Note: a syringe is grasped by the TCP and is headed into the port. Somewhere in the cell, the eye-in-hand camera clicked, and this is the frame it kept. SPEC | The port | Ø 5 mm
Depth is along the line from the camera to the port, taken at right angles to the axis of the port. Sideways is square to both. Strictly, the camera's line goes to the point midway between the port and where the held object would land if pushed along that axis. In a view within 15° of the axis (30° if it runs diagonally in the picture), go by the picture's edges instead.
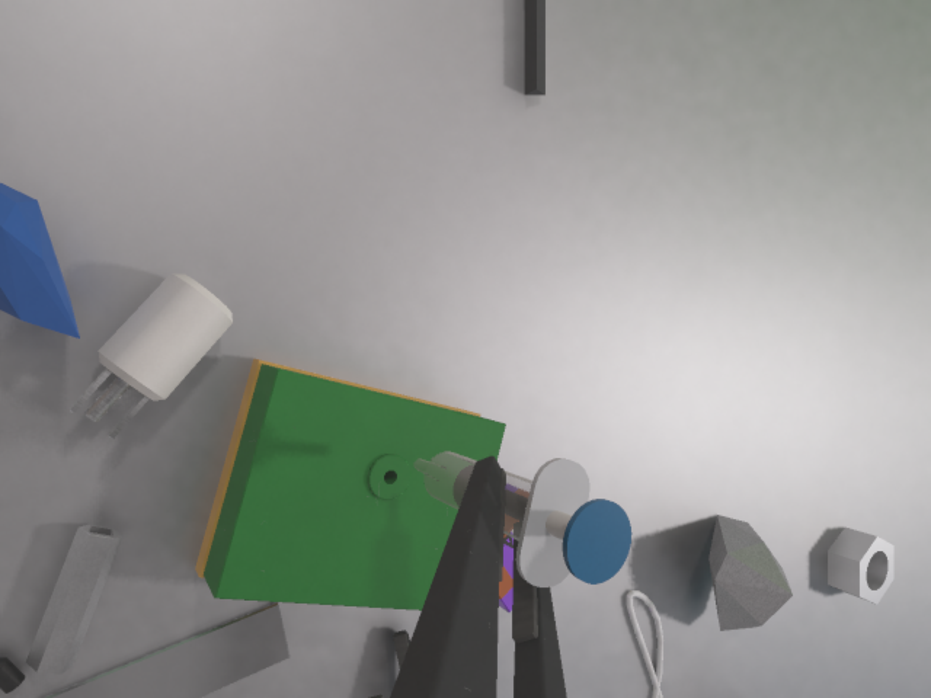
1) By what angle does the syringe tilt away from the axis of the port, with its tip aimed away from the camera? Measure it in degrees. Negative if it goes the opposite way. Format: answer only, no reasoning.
1

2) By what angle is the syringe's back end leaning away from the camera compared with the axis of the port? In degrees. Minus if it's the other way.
-1

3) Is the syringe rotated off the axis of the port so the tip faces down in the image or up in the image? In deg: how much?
down, 1 degree

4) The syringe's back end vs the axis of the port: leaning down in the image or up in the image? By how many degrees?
up, 1 degree
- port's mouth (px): (390, 477)
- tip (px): (419, 464)
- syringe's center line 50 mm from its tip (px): (504, 500)
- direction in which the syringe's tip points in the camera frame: [-0.49, -0.03, 0.87]
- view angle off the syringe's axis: 28 degrees
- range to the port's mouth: 23.3 cm
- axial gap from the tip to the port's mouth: 18.8 mm
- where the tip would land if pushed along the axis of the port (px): (394, 453)
